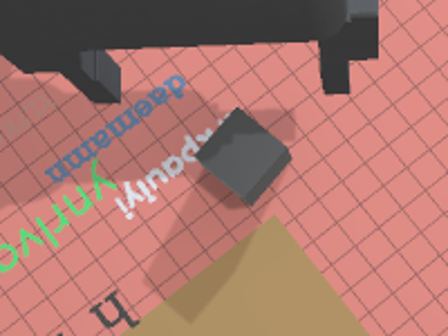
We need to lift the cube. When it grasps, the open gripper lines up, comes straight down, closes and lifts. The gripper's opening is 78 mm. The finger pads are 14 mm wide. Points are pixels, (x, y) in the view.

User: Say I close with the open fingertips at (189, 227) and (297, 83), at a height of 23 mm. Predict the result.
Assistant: It's held firmly, and lifts cleanly.
